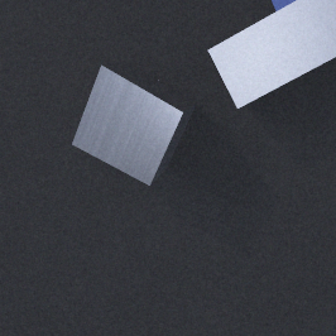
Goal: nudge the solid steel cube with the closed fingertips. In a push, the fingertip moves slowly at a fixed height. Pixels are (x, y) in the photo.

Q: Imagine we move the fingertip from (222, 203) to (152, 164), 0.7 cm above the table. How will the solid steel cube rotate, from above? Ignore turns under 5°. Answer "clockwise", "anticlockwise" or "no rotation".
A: clockwise
